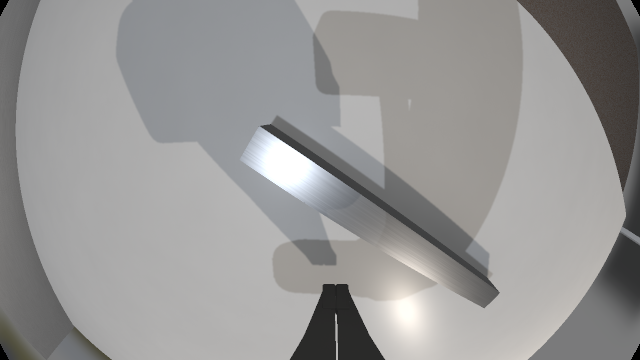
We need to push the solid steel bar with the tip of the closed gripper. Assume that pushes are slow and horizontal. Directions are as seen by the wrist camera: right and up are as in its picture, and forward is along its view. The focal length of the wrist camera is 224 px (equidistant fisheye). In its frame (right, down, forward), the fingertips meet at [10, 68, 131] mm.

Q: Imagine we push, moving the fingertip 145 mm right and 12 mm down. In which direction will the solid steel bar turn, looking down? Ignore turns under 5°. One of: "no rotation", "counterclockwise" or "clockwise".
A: counterclockwise

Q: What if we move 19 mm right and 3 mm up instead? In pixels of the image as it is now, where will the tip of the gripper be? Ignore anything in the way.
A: [364, 282]

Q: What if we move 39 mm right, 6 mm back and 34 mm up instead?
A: [402, 237]

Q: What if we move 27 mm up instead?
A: [335, 249]
